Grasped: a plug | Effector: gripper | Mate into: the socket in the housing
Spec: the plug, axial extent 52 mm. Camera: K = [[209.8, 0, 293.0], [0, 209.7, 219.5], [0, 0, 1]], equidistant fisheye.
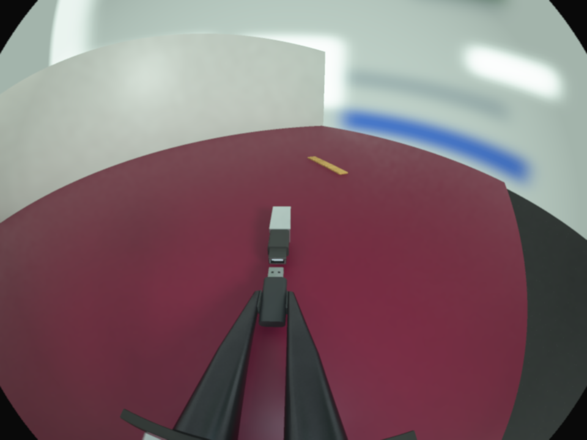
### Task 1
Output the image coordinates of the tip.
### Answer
[276, 269]
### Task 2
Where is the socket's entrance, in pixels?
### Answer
[277, 261]
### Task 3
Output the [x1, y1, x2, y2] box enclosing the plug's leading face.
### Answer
[268, 267, 283, 271]
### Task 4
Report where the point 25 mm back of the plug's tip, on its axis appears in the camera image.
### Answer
[274, 293]
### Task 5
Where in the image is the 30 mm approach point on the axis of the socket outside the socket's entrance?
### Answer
[275, 288]
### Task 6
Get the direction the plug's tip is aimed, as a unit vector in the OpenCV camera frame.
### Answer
[0.00, -0.53, 0.85]
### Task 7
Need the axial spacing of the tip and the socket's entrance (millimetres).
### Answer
10.6
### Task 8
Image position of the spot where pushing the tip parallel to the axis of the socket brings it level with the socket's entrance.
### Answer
[277, 260]
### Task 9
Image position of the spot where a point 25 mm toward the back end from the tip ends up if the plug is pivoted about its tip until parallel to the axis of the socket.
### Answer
[274, 293]
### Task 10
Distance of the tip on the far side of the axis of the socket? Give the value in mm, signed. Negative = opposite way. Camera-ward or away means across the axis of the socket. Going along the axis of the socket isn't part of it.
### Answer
-1.1
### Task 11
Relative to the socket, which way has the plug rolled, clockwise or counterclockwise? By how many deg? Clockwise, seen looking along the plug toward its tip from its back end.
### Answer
1° counterclockwise
